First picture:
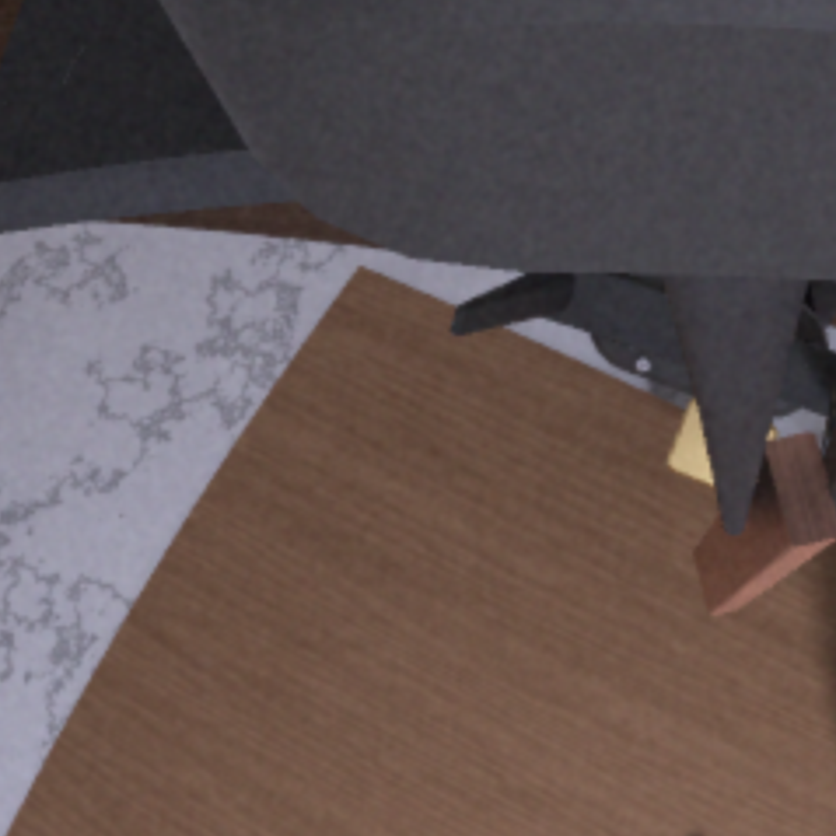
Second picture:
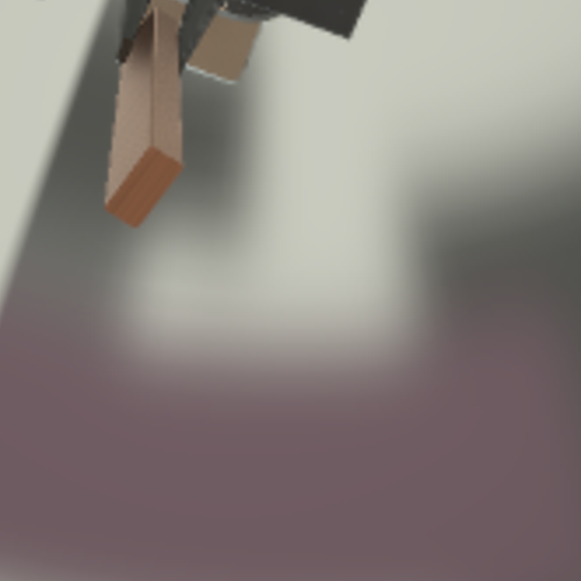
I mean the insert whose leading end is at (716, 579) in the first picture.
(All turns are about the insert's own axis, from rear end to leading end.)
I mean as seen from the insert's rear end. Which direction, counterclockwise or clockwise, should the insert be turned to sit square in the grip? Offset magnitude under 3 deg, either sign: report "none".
Clockwise
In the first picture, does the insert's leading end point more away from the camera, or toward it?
Away
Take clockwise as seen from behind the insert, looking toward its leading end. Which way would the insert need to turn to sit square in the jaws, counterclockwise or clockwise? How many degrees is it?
16 deg clockwise
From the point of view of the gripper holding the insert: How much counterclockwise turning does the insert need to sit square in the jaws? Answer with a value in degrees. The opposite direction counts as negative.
-16
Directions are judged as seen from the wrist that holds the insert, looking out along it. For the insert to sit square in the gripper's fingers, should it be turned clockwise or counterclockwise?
Clockwise
